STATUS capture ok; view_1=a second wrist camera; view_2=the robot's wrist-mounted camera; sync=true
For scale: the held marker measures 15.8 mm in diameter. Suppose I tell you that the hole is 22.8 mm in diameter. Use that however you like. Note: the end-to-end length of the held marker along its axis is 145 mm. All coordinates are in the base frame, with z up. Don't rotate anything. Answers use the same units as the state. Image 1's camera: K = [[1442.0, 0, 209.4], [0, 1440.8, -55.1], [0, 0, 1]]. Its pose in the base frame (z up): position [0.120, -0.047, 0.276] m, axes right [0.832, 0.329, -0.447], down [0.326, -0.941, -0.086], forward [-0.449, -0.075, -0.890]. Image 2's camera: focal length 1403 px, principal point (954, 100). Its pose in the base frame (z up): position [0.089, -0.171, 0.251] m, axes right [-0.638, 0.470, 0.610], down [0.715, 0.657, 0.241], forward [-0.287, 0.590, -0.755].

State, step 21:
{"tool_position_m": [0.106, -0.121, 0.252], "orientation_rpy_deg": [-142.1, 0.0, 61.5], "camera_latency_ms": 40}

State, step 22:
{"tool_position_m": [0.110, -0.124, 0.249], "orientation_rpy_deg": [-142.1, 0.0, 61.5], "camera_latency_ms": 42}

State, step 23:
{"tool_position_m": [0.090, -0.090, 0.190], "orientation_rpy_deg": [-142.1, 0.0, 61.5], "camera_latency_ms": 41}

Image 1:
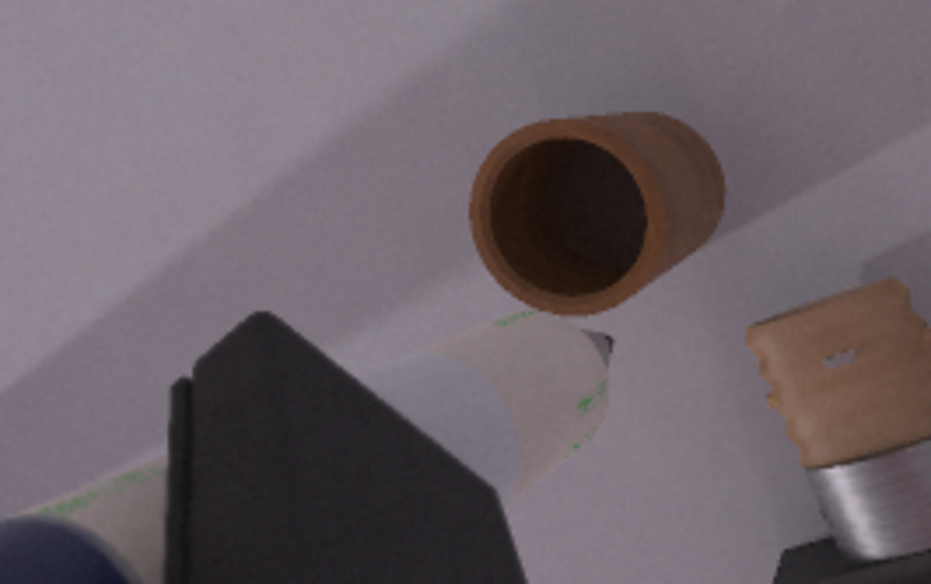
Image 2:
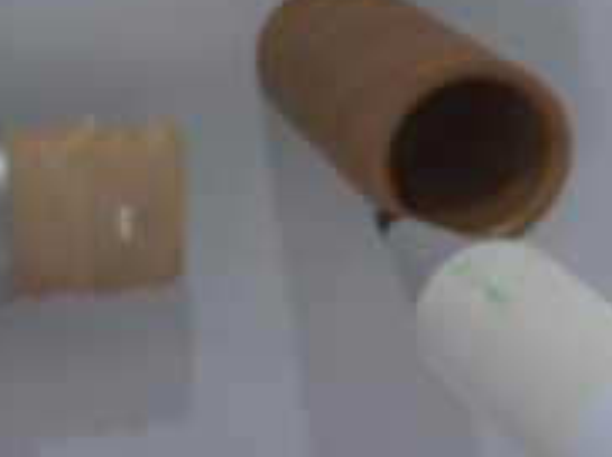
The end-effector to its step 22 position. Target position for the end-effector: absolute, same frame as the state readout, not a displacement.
[0.110, -0.124, 0.249]

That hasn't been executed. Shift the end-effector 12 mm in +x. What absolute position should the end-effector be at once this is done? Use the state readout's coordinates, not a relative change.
[0.102, -0.090, 0.190]
